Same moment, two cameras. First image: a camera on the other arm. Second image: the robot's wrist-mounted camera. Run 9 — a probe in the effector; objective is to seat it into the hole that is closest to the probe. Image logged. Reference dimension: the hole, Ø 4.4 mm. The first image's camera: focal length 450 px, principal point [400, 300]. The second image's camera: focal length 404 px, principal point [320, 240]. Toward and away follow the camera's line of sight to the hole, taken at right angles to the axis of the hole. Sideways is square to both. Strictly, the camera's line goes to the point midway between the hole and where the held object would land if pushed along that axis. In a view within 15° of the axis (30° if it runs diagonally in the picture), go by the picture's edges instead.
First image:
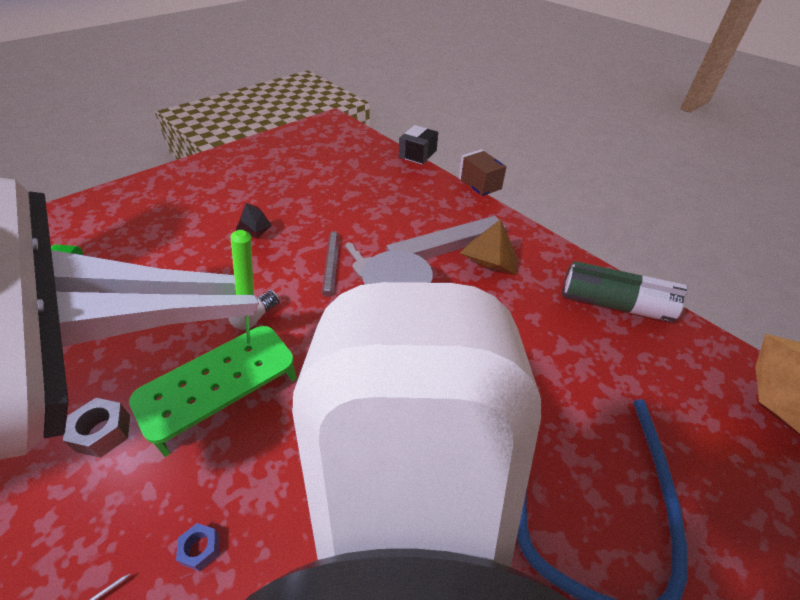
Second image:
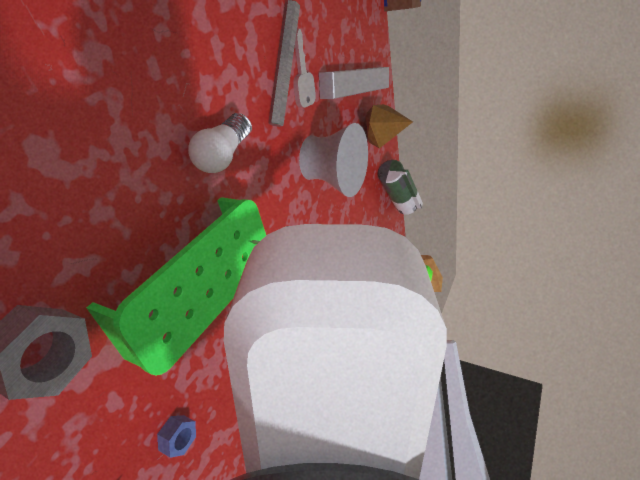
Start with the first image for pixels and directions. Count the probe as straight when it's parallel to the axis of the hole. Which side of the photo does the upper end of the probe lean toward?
The right.

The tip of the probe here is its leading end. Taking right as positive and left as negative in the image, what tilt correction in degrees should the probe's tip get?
9°

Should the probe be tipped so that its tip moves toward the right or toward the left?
Its tip should move toward the right.

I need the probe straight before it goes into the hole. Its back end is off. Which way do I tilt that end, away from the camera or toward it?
Away from the camera.

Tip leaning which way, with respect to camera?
Away from the camera.

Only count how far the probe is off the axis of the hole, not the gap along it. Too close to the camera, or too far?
Too close.

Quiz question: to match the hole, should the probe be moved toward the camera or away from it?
Away from it
